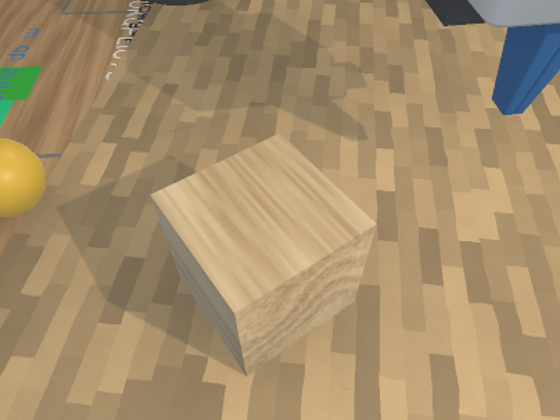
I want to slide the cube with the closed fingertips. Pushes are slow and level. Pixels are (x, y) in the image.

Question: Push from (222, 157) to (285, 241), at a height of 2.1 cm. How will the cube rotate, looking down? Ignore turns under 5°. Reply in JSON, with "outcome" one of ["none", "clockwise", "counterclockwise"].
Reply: {"outcome": "clockwise"}
